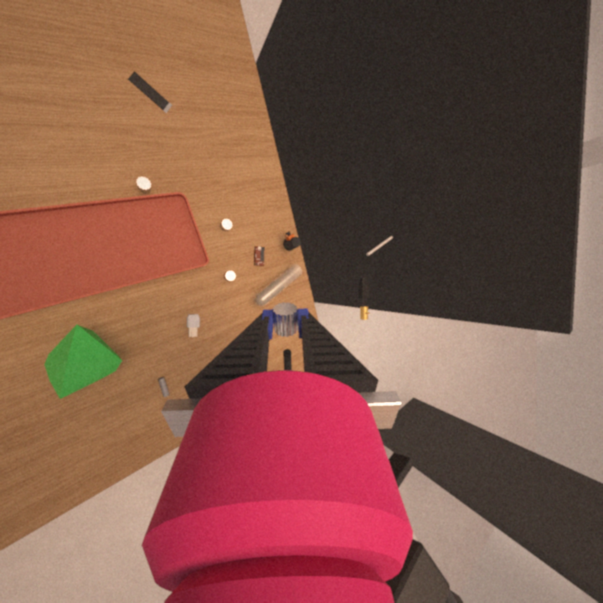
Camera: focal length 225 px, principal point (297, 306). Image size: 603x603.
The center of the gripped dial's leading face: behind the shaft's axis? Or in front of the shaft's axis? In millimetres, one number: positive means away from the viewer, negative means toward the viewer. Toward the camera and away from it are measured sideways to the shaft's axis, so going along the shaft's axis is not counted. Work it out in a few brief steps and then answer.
Leading end at (286, 329), shaft at (287, 351)
Gap along the axis ≈ 16.8 mm
Pushed straight on, it lands at (286, 348)
Its miss has a component of 3.5 px away from the viewer
Scale that way ≈ 0.95 px/mm
Offset = 3.5 / 0.95 = 3.7 mm
Answer: 3.7
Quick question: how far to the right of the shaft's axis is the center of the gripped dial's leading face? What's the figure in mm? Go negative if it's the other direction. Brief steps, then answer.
Leading end at (286, 329), shaft at (287, 351)
Gap along the axis ≈ 16.8 mm
Pushed straight on, it lands at (286, 348)
Its miss has a component of 0.2 px to the left
Scale that way ≈ 1.4 px/mm
Offset = 0.2 / 1.4 = 0.1 mm
Answer: -0.1
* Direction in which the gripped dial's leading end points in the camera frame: [0.01, 0.86, 0.52]
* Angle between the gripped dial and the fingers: 91°
